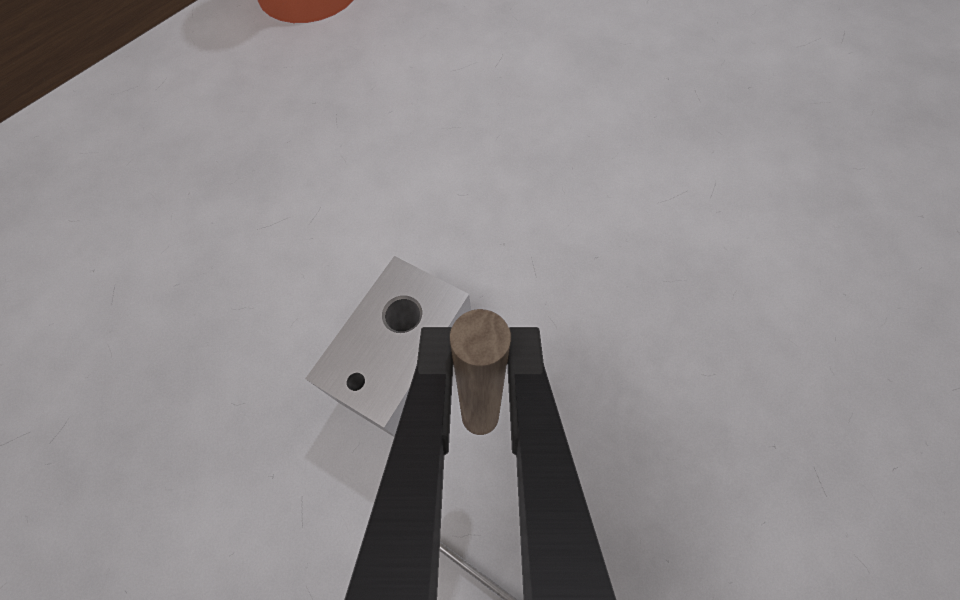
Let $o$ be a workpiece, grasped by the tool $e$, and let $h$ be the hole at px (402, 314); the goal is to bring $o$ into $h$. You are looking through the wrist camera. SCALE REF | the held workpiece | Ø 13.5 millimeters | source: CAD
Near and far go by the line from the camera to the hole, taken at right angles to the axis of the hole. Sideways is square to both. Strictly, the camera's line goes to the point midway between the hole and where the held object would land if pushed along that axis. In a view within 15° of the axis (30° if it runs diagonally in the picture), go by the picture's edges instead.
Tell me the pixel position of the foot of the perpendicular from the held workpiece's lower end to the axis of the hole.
[394, 298]

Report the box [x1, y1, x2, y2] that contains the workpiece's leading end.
[461, 397, 498, 435]

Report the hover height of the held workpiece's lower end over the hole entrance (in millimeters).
16

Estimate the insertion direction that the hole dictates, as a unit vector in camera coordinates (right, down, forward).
[0.04, 0.41, 0.91]

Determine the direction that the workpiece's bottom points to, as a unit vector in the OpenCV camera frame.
[0.00, 0.45, 0.89]

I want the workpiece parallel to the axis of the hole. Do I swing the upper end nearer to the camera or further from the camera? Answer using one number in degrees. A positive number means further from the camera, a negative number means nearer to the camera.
-1.5

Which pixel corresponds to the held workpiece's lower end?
[480, 416]

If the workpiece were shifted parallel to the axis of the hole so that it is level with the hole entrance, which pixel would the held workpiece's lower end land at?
[481, 423]

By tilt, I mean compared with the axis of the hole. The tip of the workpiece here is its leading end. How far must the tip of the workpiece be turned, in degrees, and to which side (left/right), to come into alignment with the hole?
2.9 degrees, right

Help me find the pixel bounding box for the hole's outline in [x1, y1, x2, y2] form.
[384, 298, 419, 330]

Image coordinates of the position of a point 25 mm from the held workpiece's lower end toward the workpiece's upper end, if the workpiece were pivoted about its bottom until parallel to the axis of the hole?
[477, 401]

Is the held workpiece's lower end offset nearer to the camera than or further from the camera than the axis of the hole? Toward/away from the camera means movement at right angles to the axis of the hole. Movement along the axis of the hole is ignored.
Nearer

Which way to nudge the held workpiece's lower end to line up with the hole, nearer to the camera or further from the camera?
Further

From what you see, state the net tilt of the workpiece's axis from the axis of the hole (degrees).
3.3
